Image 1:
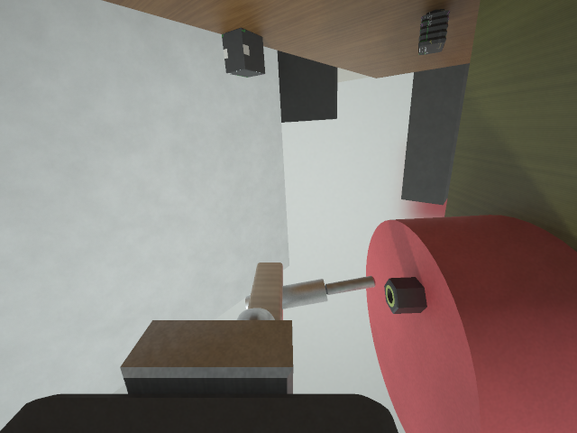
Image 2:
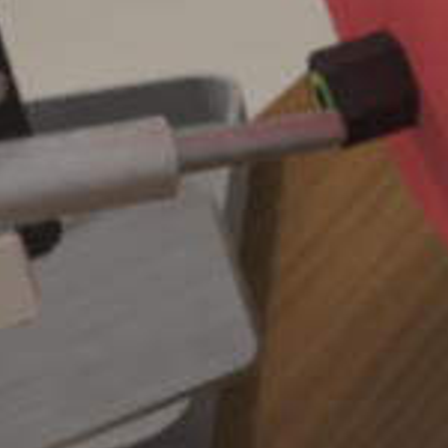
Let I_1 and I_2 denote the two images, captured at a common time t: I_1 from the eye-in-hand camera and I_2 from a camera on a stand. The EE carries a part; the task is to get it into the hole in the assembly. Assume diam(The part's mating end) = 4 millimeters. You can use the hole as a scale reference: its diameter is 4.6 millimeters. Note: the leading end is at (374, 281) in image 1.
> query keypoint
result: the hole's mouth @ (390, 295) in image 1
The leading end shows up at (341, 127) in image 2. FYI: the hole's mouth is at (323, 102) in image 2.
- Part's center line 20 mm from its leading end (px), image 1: (320, 290)
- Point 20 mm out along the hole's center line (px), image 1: (327, 298)
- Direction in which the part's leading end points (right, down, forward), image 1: [0.98, -0.20, -0.07]
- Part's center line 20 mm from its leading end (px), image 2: (146, 160)
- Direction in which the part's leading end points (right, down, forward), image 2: [0.91, -0.13, 0.40]
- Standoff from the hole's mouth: 0.0014 m
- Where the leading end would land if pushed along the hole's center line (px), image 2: (354, 122)
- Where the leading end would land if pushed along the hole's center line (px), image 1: (378, 280)

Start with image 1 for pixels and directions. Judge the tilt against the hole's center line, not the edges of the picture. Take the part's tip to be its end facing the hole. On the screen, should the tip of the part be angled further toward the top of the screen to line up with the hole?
No

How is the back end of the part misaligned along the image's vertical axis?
Tilted down

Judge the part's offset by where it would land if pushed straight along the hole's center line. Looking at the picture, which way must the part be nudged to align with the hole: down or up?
Down

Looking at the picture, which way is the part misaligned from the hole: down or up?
Up

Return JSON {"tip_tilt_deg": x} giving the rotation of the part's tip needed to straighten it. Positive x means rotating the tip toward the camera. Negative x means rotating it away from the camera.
{"tip_tilt_deg": -6}

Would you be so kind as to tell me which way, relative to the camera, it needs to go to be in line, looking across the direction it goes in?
Toward the camera
